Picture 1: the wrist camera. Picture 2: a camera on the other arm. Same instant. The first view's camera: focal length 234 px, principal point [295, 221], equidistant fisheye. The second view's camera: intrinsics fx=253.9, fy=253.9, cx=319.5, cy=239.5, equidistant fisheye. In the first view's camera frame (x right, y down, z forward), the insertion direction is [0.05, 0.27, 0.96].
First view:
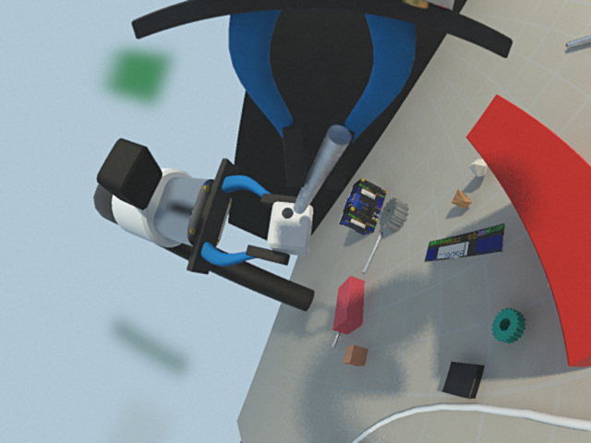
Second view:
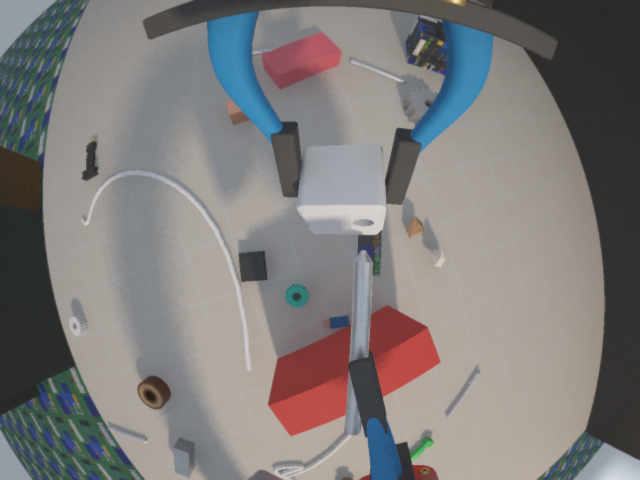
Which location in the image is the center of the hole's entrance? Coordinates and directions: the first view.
[287, 213]
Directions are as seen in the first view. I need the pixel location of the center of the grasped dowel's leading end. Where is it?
[298, 210]
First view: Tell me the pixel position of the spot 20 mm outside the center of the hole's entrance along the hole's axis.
[284, 201]
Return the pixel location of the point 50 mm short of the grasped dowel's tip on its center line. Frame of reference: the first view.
[318, 172]
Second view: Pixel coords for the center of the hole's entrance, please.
[363, 222]
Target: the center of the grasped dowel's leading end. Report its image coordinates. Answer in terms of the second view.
[363, 250]
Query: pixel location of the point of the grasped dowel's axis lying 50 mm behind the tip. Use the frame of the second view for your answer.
[357, 380]
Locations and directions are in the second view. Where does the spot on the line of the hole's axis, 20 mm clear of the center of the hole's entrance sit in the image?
[362, 281]
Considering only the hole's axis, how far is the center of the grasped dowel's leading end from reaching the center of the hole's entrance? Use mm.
8.1 mm
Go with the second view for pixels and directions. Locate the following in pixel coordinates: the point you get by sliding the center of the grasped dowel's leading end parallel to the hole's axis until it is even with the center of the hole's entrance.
[363, 229]
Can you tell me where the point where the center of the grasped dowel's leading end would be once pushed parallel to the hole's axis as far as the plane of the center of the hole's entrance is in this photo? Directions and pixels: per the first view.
[298, 214]
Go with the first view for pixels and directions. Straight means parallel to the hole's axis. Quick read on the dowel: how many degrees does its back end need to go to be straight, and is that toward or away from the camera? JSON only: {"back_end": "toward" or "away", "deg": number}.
{"back_end": "away", "deg": 4}
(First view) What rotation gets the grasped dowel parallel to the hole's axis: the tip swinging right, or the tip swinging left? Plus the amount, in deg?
right, 11°
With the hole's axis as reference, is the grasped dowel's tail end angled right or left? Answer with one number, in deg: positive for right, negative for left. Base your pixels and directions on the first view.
11
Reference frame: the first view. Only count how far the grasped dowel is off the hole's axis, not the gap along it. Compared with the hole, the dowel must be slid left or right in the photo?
Left
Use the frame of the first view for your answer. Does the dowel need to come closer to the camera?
No.
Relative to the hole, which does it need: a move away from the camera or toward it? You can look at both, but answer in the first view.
away
